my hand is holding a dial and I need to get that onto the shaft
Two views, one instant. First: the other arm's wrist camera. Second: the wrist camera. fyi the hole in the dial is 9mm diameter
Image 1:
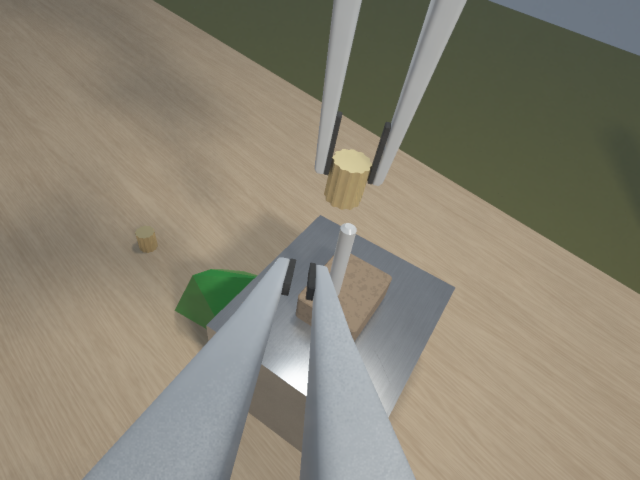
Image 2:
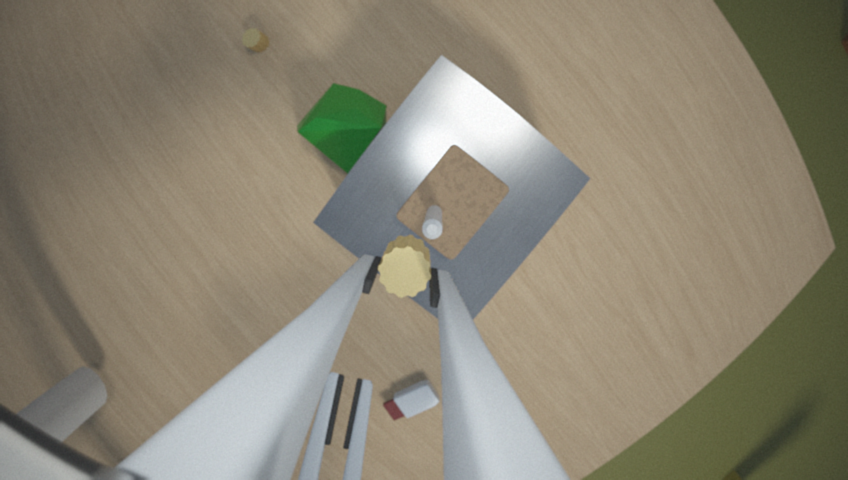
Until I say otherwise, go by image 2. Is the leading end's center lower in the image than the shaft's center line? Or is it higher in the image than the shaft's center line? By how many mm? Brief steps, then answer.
Leading end at [407, 257], shaft at [432, 229]
Gap along the axis ≈ 25.3 mm
Pushed straight on, it lands at [411, 244]
Its miss has a component of 14.7 px down in the image
Scale that way ≈ 2.27 px/mm
Offset = 14.7 / 2.27 = 6.5 mm
Final answer: 6.5 mm lower
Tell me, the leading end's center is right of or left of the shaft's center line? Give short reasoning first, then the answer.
Leading end at [407, 257], shaft at [432, 229]
Gap along the axis ≈ 25.3 mm
Pushed straight on, it lands at [411, 244]
Its miss has a component of 20.5 px left
Scale that way ≈ 2.31 px/mm
Offset = 20.5 / 2.31 = 8.9 mm
Final answer: Left
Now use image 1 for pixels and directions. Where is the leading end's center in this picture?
[342, 197]
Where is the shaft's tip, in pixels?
[349, 226]
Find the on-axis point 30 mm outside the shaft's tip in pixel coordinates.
[360, 181]
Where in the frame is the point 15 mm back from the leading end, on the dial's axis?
[349, 171]
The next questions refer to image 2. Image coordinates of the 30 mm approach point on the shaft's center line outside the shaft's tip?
[430, 243]
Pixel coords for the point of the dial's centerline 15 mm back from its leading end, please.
[405, 267]
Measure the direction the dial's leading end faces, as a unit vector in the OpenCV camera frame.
[0.00, -0.20, 0.98]
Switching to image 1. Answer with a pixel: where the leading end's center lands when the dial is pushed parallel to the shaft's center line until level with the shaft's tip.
[334, 234]
